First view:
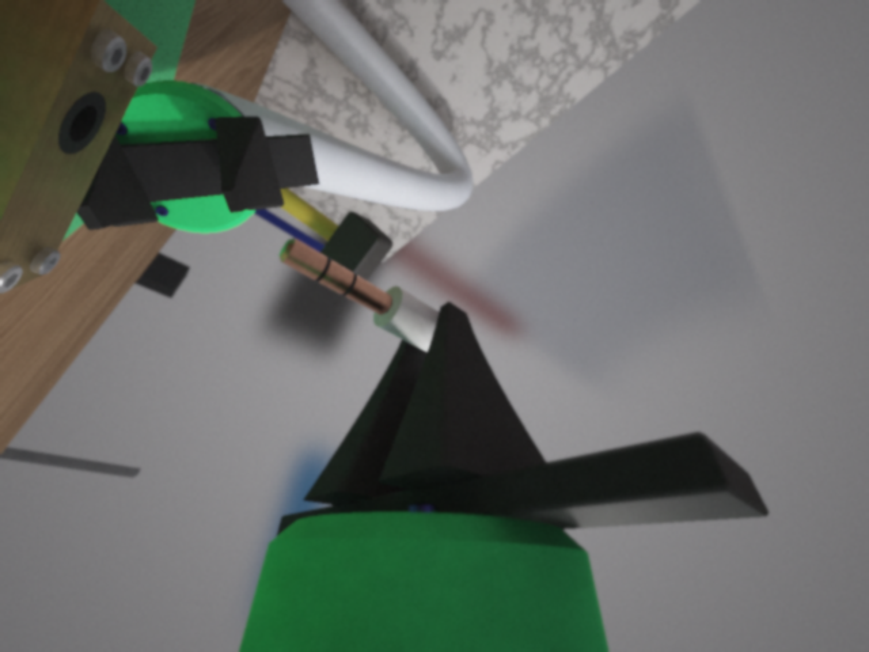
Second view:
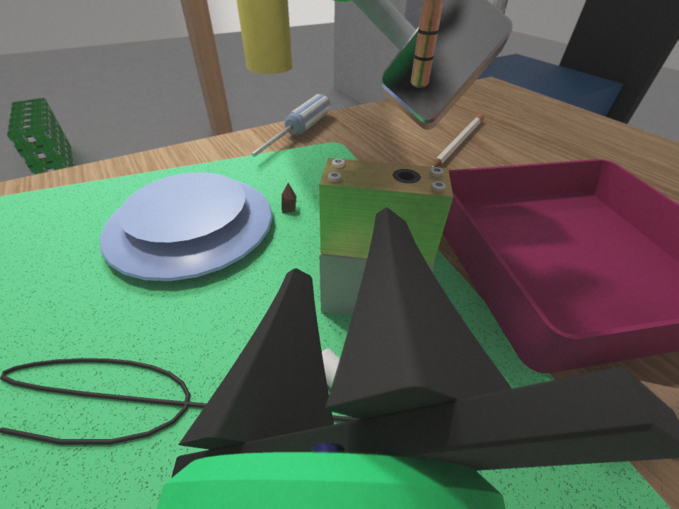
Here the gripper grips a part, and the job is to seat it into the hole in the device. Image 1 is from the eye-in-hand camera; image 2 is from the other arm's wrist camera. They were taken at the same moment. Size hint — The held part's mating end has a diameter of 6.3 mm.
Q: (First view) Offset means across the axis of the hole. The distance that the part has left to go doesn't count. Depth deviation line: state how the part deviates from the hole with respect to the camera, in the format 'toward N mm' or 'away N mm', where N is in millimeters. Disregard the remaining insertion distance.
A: toward 1 mm
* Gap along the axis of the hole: 36 mm
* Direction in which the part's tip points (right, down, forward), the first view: [-0.69, -0.40, -0.59]
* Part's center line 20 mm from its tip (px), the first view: (357, 289)
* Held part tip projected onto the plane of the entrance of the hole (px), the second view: (403, 174)
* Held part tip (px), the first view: (284, 247)
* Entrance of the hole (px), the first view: (83, 123)
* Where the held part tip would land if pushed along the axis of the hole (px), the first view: (75, 128)
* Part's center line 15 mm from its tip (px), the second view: (427, 37)
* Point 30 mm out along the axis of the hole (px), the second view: (419, 103)
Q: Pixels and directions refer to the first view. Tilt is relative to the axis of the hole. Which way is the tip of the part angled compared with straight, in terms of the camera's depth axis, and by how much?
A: Toward the camera, 4°
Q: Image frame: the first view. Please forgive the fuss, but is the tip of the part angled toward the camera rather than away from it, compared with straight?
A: Yes
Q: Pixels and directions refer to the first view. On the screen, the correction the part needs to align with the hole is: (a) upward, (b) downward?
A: (a) upward
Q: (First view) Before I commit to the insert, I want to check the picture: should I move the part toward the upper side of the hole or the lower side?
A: Move it toward the upper side in the picture.
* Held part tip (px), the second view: (419, 85)
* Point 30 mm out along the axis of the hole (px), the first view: (261, 227)
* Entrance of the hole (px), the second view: (406, 176)
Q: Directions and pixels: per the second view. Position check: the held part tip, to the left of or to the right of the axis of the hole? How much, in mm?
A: Left, 1 mm
